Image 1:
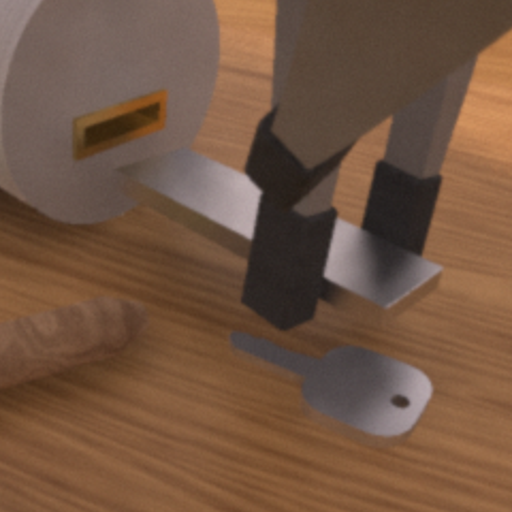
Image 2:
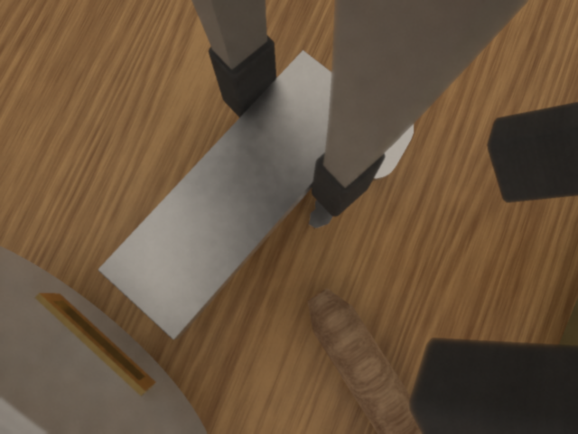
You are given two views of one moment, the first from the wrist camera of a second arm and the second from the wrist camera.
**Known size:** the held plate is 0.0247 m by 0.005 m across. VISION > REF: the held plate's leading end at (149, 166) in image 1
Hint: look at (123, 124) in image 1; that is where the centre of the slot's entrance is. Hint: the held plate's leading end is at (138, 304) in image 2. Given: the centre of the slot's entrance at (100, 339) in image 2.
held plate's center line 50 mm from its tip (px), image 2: (276, 152)
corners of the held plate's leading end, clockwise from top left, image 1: (113, 168), (184, 147), (182, 165), (111, 187)
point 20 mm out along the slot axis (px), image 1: (181, 151)
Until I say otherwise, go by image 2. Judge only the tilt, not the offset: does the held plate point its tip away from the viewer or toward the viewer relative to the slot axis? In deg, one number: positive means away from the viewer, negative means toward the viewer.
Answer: 0
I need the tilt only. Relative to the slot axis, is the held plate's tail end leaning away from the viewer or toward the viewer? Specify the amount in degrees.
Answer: 0°
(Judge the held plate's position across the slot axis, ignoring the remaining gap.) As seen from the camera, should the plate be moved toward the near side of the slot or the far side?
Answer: near
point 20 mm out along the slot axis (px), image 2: (163, 270)
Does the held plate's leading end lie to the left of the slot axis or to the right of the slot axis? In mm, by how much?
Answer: right, 1.1 mm
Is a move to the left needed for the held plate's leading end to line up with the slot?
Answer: yes
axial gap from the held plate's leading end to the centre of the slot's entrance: 9.3 mm
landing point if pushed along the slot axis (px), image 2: (110, 335)
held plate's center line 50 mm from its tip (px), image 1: (314, 248)
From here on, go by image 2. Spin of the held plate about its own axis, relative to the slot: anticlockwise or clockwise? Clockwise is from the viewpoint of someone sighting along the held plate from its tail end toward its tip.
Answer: clockwise
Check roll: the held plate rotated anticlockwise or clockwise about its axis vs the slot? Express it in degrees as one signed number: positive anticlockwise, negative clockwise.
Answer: -5
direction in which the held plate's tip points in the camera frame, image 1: [-0.72, -0.36, 0.59]
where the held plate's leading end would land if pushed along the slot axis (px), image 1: (123, 153)
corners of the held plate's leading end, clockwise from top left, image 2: (97, 269), (105, 272), (178, 339), (173, 340)
